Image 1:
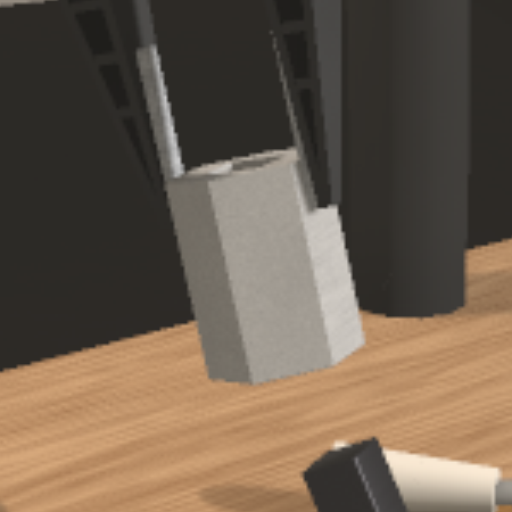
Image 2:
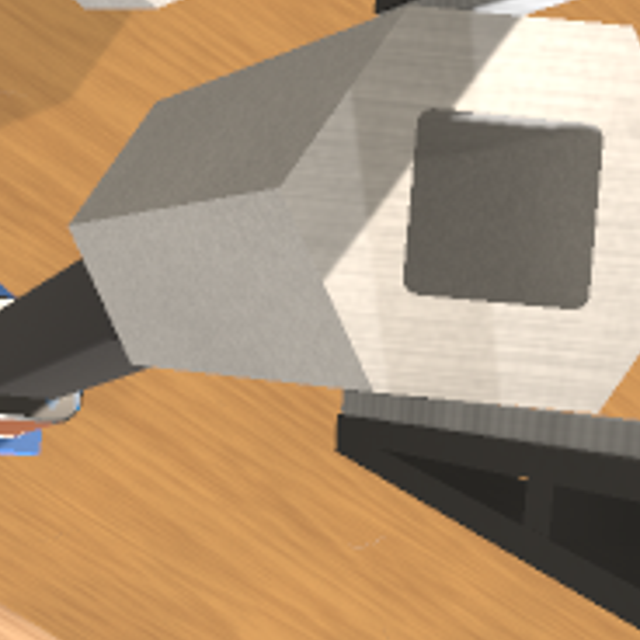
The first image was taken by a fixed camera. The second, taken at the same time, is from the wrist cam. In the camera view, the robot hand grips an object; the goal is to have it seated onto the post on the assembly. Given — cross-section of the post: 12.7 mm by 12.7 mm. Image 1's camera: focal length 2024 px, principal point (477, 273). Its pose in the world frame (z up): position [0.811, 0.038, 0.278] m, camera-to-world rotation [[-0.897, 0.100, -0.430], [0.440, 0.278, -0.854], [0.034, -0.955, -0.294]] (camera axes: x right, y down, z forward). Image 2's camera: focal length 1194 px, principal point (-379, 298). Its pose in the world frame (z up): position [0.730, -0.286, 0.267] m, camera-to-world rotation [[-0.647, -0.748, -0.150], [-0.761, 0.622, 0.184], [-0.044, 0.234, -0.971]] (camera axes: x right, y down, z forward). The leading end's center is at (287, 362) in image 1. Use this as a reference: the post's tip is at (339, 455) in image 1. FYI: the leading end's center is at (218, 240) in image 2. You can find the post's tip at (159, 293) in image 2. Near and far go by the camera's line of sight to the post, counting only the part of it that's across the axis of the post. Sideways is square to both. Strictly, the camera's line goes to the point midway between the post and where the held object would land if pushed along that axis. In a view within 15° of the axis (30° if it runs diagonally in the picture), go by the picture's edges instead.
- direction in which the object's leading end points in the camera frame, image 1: [0.19, 0.96, 0.19]
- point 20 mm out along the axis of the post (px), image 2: (243, 253)
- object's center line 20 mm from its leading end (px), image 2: (334, 227)
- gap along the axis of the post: 21.7 mm
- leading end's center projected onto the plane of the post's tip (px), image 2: (131, 285)
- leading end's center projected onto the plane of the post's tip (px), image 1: (329, 462)
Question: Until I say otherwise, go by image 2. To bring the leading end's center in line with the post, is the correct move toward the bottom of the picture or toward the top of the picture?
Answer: down
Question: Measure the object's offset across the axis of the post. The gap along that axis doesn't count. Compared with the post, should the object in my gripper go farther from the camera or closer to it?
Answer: It should go farther from the camera.
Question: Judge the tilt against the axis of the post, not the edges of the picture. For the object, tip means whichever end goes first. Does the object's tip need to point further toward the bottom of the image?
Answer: Yes
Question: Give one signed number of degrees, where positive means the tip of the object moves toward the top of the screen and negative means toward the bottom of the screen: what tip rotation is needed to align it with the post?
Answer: -10
